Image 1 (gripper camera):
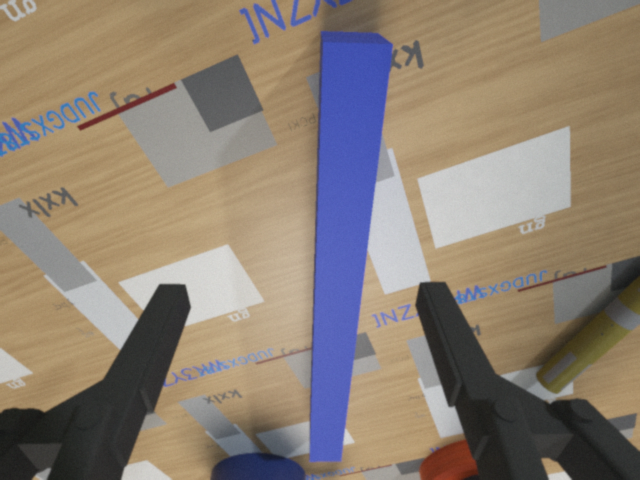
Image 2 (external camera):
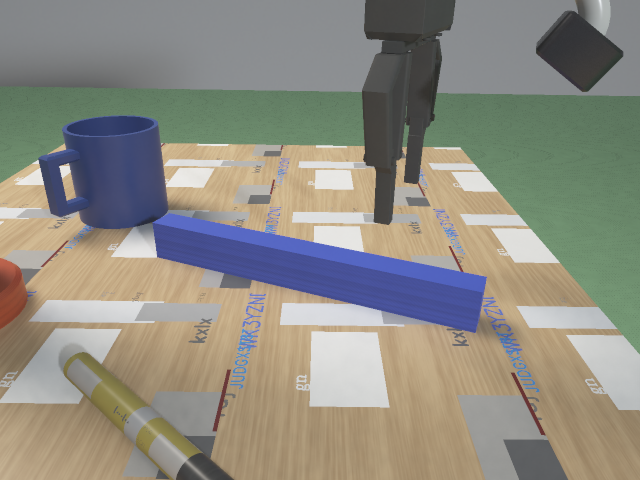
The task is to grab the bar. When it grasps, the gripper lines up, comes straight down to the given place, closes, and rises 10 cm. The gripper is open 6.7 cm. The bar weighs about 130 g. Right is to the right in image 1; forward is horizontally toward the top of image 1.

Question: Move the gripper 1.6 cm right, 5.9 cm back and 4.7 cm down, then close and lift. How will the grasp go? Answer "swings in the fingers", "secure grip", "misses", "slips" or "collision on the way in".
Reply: secure grip

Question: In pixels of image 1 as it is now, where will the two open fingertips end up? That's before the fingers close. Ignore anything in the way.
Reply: (271, 319) and (410, 317)

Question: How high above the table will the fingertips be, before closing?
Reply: 2.3 cm

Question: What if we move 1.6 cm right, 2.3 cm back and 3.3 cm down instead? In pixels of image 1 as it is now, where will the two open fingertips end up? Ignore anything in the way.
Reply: (262, 281) and (429, 280)

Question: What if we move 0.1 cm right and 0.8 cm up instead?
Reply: (184, 314) and (425, 311)

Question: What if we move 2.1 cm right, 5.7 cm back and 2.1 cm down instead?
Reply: (278, 361) and (435, 359)

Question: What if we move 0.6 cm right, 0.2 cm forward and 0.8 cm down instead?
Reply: (214, 271) and (430, 270)

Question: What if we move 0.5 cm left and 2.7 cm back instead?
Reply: (190, 357) and (391, 354)

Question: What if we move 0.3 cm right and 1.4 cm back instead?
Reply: (207, 328) and (420, 326)

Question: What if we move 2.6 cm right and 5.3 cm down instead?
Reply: (286, 206) and (449, 205)
